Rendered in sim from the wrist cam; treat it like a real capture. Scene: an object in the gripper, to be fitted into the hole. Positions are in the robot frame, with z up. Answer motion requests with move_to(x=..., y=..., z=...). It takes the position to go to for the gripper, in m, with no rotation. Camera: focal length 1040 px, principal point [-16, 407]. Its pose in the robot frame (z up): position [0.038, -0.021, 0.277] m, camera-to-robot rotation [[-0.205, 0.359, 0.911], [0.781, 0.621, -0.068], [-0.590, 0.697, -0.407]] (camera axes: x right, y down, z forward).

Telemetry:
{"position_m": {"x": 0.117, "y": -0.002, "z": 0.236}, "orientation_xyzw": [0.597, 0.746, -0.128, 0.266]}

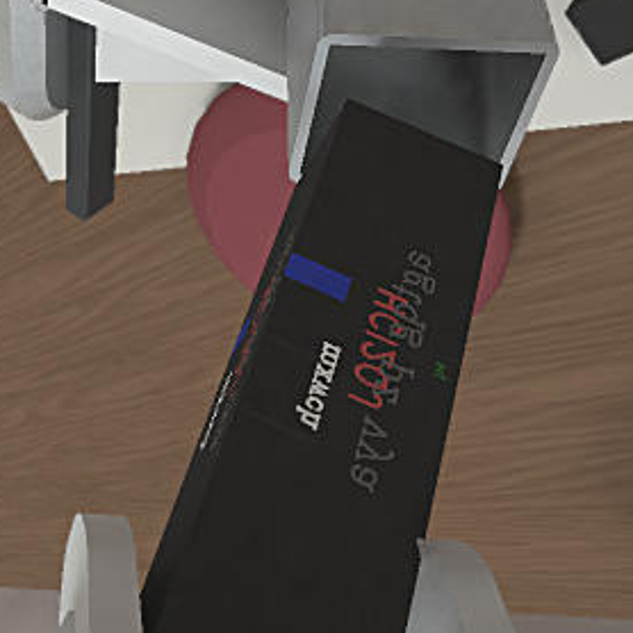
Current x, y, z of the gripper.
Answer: {"x": 0.117, "y": -0.002, "z": 0.236}
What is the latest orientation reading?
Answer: [0.597, 0.746, -0.128, 0.266]
